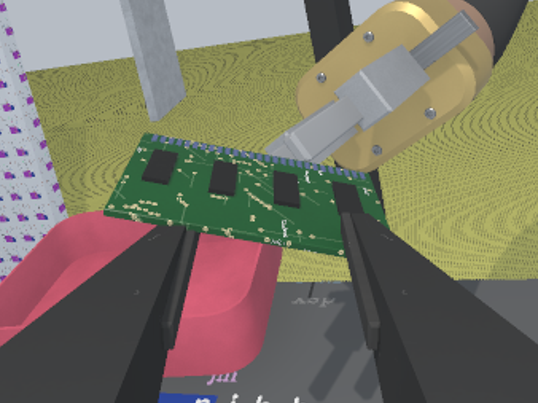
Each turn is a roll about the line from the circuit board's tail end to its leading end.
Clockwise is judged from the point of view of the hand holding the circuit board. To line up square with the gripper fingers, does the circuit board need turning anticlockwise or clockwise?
anticlockwise
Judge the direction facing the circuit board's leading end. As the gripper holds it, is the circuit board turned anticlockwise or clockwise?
anticlockwise
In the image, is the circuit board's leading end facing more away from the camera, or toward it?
away
